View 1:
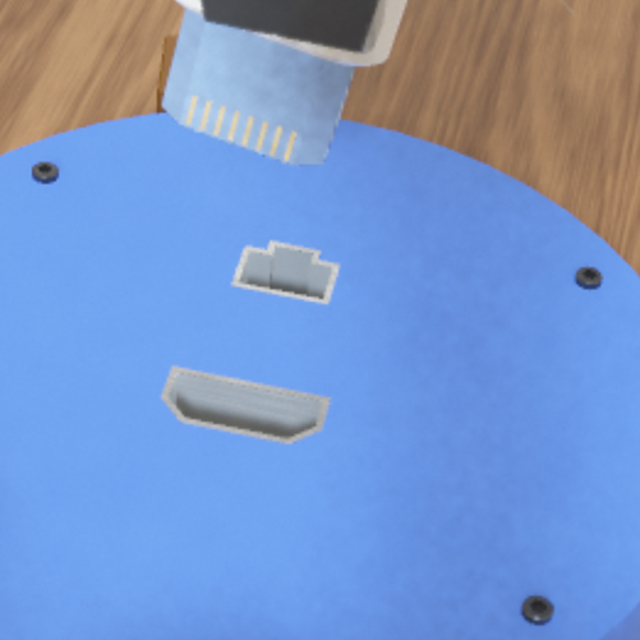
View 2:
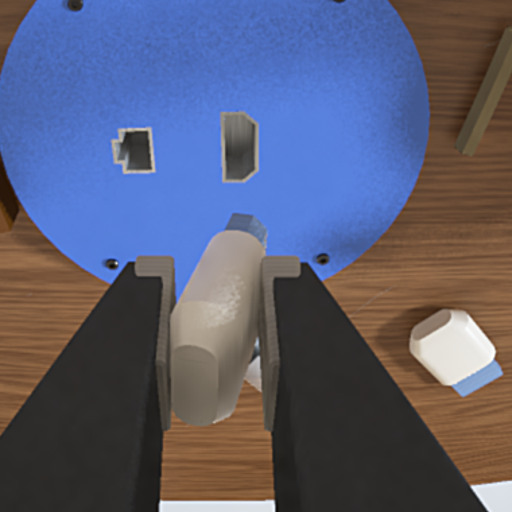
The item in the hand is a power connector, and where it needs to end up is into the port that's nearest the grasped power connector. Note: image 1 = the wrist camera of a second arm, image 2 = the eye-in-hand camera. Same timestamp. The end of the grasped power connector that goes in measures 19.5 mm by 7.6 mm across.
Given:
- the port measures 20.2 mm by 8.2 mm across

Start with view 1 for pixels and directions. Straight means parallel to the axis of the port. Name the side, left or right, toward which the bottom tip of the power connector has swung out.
left
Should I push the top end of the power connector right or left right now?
Left
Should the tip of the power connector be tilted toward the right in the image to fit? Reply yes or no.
yes
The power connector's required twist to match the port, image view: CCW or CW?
CCW
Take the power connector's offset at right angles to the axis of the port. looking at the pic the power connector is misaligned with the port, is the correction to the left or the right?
to the right
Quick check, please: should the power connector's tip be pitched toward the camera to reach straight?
No
